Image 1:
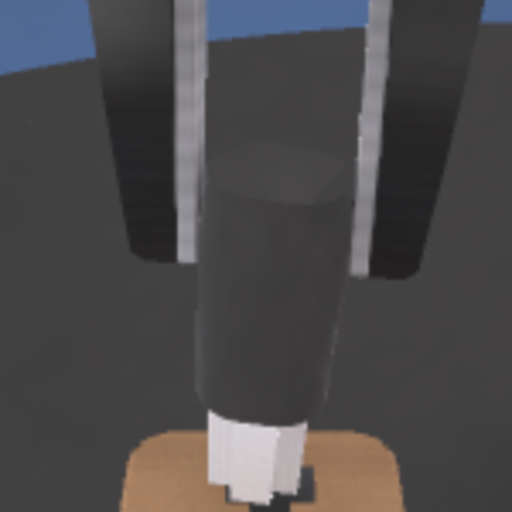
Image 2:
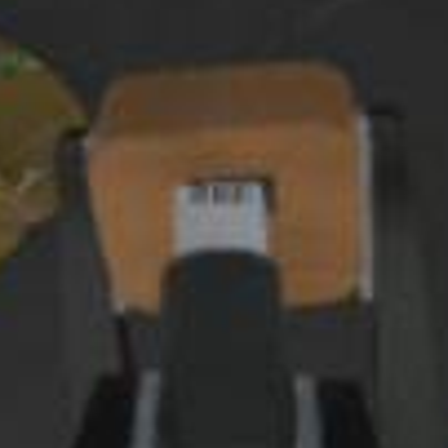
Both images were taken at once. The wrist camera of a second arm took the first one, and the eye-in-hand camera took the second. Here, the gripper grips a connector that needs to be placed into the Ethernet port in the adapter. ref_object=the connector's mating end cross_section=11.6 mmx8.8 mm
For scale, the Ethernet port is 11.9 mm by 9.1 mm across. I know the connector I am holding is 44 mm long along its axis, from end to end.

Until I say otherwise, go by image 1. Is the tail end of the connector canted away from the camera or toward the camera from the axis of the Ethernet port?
Toward

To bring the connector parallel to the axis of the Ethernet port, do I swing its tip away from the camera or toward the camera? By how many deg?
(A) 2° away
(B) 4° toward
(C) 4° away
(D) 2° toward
B

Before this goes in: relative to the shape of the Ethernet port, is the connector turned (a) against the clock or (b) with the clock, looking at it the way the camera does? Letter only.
b

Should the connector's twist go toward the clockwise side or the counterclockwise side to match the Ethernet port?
counterclockwise

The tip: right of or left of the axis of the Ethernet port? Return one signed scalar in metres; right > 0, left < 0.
-0.0020

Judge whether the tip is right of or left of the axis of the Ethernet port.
Left

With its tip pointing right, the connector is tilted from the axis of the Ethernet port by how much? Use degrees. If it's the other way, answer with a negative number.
-3

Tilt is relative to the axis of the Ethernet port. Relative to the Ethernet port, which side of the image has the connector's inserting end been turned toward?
Left

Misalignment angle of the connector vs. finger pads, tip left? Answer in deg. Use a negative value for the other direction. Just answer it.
3
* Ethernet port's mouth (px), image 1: (270, 484)
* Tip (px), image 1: (255, 470)
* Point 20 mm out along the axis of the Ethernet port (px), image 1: (271, 367)
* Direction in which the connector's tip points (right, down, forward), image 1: [-0.08, 0.65, 0.76]
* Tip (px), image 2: (217, 202)
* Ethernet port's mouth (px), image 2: (232, 197)
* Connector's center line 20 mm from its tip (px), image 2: (222, 310)
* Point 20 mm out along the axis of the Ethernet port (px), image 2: (229, 296)
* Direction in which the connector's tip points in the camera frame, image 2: [-0.07, -0.71, 0.70]
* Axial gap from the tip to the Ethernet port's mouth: 0.0019 m
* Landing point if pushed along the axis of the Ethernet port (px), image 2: (218, 193)
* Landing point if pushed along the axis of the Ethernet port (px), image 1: (255, 480)
